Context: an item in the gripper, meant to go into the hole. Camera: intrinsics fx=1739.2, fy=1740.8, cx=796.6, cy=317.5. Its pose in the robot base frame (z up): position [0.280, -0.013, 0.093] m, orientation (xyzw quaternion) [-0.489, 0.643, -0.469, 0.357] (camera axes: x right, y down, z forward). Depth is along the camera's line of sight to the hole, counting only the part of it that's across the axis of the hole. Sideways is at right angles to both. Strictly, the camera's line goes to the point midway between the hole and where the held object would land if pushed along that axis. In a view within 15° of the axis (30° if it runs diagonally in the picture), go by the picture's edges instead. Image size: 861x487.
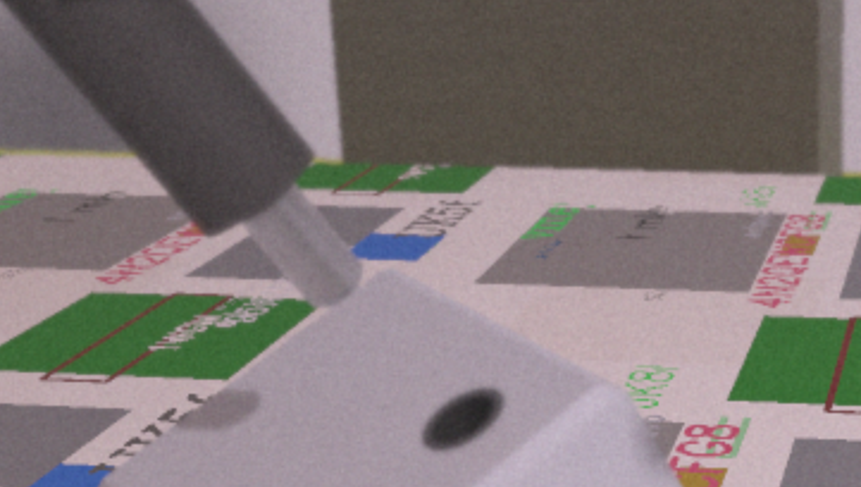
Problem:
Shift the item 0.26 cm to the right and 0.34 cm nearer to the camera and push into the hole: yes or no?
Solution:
No. Swing the item's back end 6° to the right and 9° nearer to the camera, pivoting on its tip. Then make that move, and slide it straight in.

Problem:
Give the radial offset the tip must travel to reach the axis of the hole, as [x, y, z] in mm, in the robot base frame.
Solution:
[-3.0, -2.9, 0.9]

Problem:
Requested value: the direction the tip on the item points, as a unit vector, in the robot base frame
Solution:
[0.02, -0.55, -0.84]

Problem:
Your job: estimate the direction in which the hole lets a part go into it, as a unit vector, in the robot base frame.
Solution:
[0.17, -0.43, -0.89]
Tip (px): (343, 292)
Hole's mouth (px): (463, 419)
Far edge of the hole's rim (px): (453, 405)
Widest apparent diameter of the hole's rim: 70 px
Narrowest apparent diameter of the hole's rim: 34 px
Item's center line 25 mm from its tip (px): (145, 57)
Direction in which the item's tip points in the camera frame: [0.52, 0.74, 0.41]
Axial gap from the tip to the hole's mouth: 1.50 cm
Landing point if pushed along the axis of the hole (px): (428, 419)
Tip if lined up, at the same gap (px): (378, 289)
